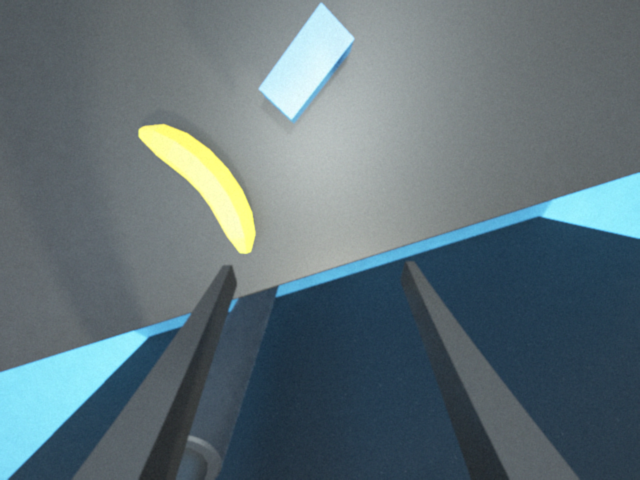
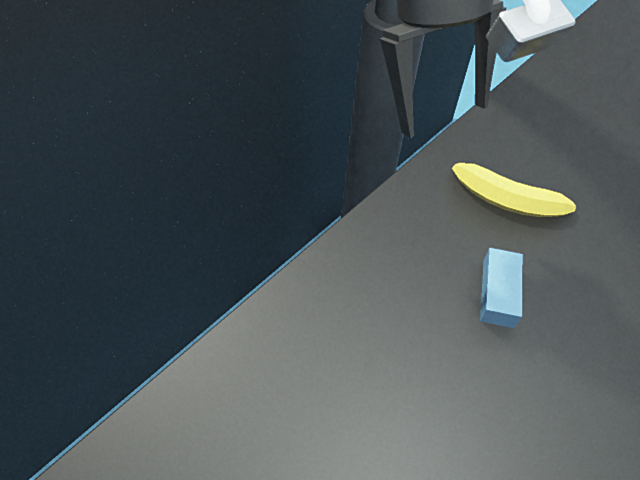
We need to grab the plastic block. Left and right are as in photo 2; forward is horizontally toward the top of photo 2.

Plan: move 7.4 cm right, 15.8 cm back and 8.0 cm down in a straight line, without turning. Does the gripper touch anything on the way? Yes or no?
No
